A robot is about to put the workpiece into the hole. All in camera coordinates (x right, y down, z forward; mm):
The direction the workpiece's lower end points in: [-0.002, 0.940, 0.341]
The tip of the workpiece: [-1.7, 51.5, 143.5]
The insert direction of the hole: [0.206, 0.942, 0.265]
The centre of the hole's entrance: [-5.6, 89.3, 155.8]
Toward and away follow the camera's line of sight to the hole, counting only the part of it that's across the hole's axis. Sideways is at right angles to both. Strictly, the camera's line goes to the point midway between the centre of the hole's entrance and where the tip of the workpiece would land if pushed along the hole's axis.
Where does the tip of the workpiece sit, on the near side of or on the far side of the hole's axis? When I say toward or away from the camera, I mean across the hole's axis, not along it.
near side

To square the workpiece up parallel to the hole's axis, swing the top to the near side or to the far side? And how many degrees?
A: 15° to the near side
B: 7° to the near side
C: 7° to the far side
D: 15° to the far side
C

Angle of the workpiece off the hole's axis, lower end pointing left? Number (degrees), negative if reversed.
11

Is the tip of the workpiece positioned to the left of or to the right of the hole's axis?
right
